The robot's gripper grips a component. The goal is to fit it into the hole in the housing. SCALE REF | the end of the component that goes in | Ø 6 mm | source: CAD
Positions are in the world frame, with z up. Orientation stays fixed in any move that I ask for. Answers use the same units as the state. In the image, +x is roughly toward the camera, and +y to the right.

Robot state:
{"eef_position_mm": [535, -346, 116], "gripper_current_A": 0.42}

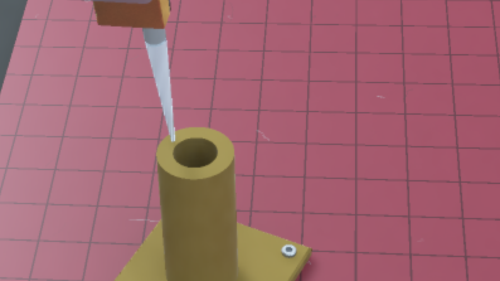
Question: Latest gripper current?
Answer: 0.42 A
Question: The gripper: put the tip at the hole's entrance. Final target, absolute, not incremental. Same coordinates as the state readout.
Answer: [541, -340, 116]
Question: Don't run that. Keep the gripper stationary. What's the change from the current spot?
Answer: [0, 0, 0]
